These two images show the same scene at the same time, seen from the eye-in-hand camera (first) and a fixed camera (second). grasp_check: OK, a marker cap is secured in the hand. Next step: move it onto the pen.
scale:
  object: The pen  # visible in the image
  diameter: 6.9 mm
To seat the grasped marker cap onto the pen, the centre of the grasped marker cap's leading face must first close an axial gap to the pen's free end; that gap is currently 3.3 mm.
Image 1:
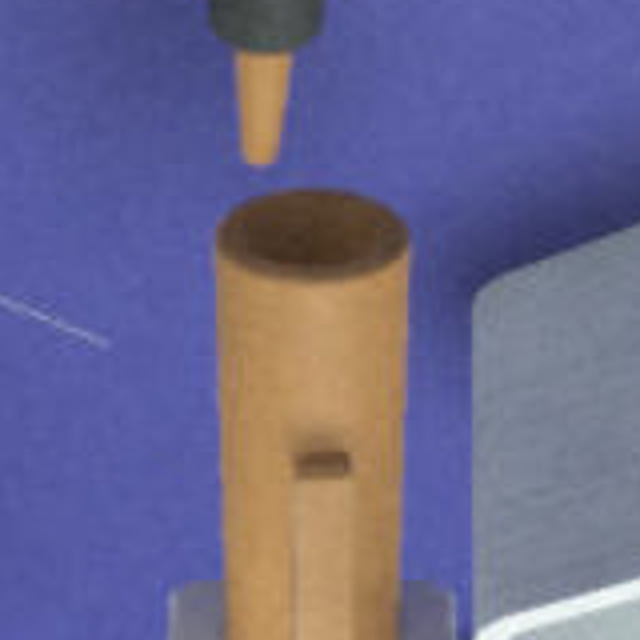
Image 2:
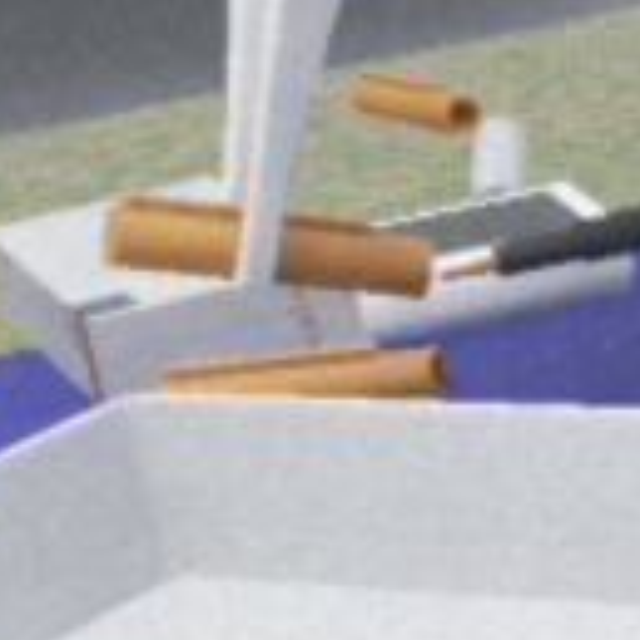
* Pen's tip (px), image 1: (259, 151)
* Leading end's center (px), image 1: (312, 230)
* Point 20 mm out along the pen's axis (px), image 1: (251, 360)
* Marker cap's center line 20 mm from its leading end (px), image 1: (312, 510)
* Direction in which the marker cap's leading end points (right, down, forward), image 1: [0.00, -0.90, -0.43]
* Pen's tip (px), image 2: (440, 276)
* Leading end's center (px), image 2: (424, 269)
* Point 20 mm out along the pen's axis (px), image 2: (333, 302)
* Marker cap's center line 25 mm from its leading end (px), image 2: (289, 254)
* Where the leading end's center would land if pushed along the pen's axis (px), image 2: (441, 265)
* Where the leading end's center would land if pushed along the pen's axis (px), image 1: (314, 192)

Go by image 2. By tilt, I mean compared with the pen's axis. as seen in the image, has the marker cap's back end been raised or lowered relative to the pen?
it's been raised.

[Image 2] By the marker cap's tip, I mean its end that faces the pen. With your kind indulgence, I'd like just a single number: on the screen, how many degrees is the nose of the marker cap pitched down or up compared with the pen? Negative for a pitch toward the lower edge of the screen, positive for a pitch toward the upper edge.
-19°

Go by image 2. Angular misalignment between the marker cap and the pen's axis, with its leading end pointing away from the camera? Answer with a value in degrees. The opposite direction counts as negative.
+9

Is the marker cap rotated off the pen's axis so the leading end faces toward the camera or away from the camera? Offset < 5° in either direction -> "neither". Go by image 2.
Away

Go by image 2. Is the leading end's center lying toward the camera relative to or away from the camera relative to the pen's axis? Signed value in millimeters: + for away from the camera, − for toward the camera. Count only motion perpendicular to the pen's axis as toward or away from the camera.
-3.8

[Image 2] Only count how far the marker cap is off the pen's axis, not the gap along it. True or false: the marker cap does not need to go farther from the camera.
False

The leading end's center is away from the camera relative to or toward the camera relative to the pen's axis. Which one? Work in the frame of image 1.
Toward

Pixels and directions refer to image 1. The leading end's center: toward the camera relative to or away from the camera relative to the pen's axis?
Toward
